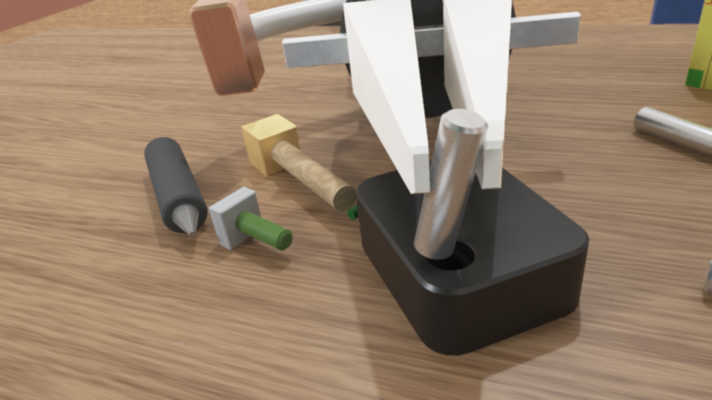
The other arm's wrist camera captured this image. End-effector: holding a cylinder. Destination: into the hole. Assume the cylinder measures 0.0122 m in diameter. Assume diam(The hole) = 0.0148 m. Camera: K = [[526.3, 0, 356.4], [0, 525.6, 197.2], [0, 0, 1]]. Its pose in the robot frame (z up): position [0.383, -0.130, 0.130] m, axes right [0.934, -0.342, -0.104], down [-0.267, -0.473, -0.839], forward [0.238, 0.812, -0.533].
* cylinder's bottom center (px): (433, 248)
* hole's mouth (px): (450, 253)
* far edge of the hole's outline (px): (449, 239)
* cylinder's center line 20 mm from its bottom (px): (446, 195)
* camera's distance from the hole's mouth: 16.5 cm
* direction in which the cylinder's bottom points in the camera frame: [-0.10, 0.80, 0.60]
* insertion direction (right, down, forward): [0.10, 0.84, 0.53]
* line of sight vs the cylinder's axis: 49 degrees
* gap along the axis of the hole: 2.8 mm
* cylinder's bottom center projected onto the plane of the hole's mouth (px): (433, 255)
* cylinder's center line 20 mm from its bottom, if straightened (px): (431, 192)

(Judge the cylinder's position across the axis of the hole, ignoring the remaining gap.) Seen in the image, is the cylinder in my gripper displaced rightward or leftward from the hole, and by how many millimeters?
Leftward, 5.1 mm

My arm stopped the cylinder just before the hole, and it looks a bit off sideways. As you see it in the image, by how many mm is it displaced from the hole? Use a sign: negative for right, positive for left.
+5.1 mm

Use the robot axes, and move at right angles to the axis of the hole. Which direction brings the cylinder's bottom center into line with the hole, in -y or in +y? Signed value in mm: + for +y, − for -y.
-1.8

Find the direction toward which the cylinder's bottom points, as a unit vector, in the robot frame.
[-0.16, 0.14, -0.98]

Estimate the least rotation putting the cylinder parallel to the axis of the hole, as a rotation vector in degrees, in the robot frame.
[-8, -9, 0]

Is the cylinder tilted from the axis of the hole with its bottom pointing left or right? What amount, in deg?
12 degrees left

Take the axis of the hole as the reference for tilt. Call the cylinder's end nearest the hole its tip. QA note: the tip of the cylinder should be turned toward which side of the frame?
Right

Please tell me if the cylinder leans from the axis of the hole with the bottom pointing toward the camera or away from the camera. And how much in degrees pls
3 degrees away

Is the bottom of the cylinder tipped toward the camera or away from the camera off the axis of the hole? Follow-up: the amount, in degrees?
3 degrees away
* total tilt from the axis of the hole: 12 degrees
